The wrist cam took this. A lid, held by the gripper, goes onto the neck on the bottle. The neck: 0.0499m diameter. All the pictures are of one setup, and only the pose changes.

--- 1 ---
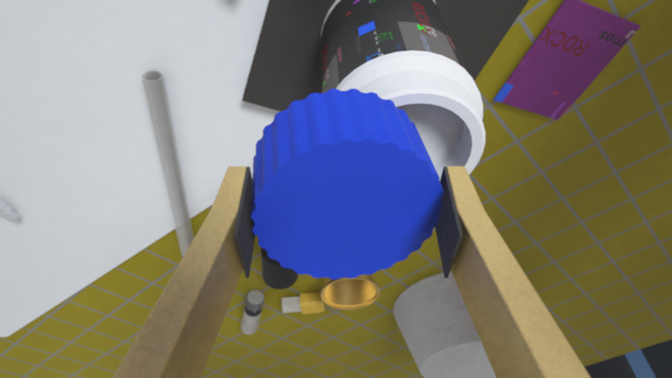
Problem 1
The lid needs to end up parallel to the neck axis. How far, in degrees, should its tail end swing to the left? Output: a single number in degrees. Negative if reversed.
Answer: 5

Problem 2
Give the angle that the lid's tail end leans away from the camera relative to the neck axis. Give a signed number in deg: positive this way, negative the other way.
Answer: -3

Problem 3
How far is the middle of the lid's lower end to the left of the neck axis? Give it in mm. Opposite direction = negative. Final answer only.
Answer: 23

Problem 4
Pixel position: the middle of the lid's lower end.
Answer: (338, 164)

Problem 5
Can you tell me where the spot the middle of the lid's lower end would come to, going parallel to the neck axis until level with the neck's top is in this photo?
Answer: (337, 157)

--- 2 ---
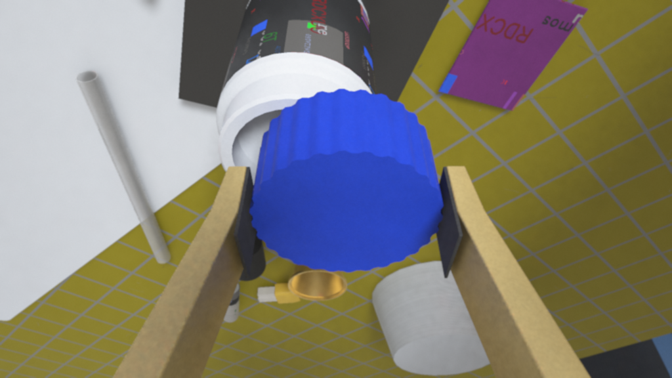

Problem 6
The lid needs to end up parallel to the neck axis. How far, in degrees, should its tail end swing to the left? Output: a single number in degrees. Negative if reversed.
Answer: 0

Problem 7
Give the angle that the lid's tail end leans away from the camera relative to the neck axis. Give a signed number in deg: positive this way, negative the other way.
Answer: 0

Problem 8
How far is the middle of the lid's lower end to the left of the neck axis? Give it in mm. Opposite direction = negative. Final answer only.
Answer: -16

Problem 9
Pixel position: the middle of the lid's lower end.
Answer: (345, 159)

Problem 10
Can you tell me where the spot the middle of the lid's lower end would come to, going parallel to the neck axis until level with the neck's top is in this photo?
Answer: (345, 159)

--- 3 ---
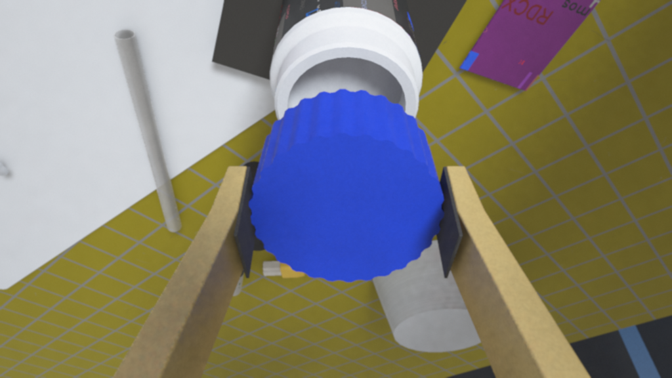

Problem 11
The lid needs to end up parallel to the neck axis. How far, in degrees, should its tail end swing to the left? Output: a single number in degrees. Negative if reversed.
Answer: -1

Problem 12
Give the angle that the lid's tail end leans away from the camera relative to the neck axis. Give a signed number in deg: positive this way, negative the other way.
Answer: -10

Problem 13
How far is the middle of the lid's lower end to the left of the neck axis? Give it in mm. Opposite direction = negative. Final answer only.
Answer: 1

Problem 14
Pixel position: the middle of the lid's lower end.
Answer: (346, 166)

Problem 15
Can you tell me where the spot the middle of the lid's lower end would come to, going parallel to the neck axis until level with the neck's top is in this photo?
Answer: (345, 124)
